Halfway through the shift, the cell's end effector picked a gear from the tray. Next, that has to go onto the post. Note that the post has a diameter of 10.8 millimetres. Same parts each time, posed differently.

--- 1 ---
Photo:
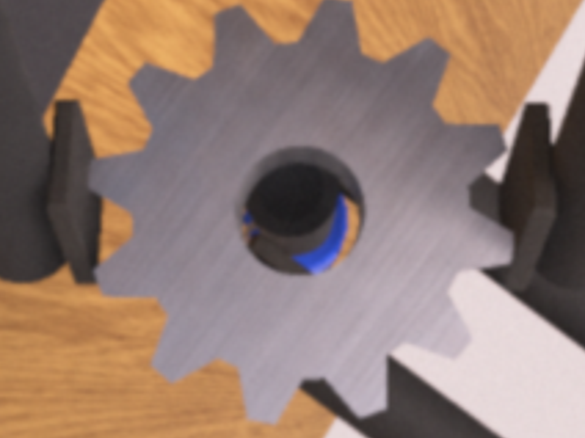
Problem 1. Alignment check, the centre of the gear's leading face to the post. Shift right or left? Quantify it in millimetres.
left, 1 mm
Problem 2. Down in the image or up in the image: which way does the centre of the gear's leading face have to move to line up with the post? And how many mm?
up, 4 mm
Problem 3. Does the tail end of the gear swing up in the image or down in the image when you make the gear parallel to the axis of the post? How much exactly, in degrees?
up, 1 deg
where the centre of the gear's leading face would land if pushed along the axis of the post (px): (300, 222)
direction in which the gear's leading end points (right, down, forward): [0.03, -0.02, 1.00]

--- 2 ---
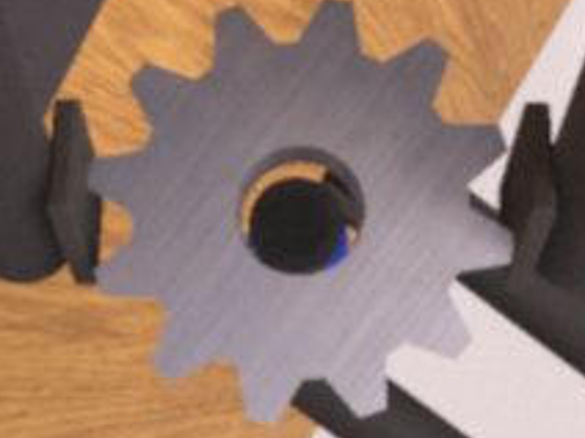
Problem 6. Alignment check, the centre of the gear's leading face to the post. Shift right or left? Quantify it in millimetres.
0 mm
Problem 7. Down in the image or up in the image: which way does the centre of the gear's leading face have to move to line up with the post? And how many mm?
0 mm
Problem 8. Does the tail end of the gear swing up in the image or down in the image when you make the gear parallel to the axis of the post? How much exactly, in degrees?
0 deg
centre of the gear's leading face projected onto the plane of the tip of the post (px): (300, 223)
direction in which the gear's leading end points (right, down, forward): [0.03, -0.02, 1.00]

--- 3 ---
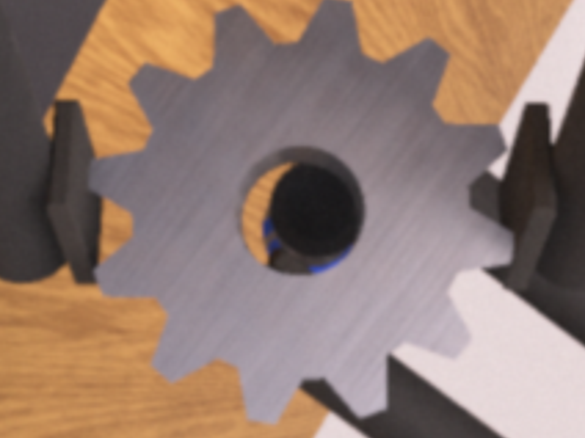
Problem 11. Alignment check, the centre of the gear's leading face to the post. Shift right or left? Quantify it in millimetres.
right, 2 mm
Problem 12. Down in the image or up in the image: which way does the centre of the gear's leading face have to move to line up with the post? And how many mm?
up, 2 mm
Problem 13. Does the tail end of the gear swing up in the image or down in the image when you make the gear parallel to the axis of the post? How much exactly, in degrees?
0 deg
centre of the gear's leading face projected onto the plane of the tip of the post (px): (300, 221)
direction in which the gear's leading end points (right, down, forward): [0.03, -0.02, 1.00]

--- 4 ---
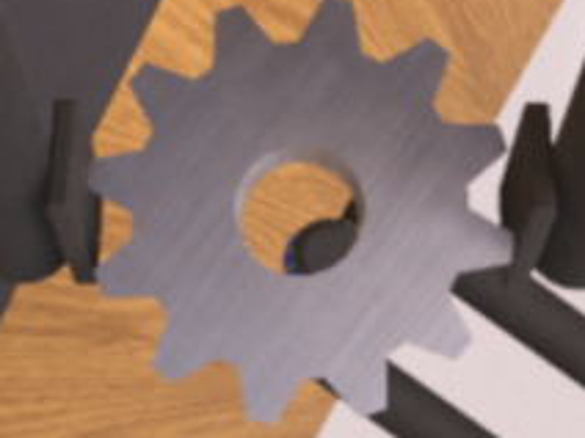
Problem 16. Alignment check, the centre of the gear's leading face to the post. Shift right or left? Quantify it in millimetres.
right, 4 mm
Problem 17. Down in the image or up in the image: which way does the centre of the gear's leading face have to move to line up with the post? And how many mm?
down, 1 mm
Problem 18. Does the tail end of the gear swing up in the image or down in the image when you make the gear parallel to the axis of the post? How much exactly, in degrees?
0 deg
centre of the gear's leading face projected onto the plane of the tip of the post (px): (301, 244)
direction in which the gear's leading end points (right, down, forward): [0.03, -0.02, 1.00]

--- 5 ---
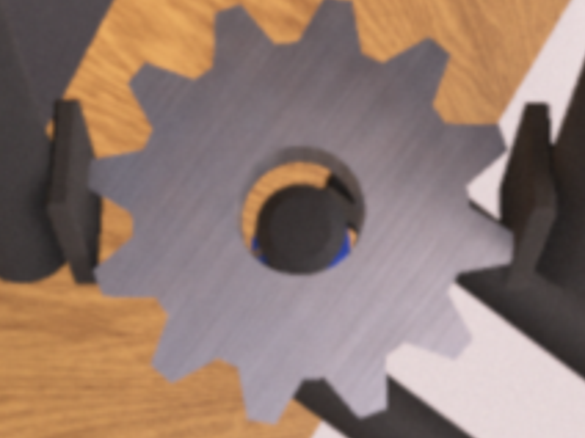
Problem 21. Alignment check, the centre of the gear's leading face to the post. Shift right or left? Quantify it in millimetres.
0 mm
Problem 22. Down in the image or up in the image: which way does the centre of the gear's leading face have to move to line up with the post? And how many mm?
0 mm
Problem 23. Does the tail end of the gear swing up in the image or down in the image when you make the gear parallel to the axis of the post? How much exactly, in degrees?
0 deg
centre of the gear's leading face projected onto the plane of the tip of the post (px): (300, 227)
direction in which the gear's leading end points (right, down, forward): [0.03, -0.02, 1.00]

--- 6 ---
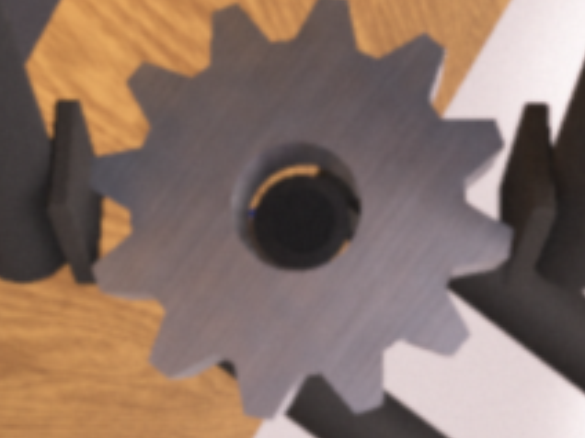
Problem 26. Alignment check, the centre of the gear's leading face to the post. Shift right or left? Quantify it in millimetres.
0 mm
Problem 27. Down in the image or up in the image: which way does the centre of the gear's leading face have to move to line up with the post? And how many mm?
up, 1 mm
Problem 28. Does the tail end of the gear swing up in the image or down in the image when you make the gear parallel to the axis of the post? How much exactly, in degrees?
0 deg
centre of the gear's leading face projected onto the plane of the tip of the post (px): (303, 227)
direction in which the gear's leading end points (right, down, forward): [0.09, 0.02, 1.00]

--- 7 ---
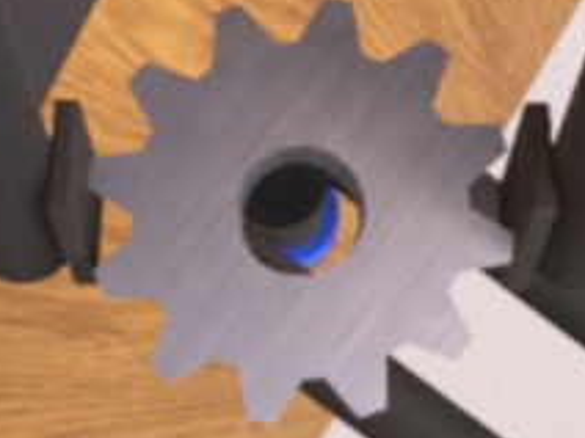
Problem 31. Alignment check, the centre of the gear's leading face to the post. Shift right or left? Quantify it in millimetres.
left, 2 mm
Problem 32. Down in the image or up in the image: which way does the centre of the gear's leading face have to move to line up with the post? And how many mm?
up, 5 mm
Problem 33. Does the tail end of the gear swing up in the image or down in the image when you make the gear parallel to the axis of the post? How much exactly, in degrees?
0 deg
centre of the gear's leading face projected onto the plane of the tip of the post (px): (300, 221)
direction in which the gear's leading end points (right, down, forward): [0.03, -0.02, 1.00]

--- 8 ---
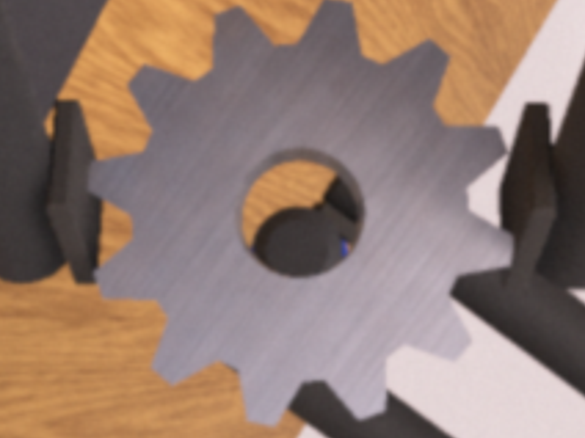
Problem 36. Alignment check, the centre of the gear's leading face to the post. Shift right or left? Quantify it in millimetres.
0 mm
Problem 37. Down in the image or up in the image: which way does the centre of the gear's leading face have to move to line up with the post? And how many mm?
down, 3 mm
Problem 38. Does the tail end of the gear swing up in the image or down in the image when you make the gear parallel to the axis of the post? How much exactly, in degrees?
0 deg
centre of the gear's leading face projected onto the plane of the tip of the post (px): (300, 224)
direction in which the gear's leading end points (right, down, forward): [0.03, -0.04, 1.00]
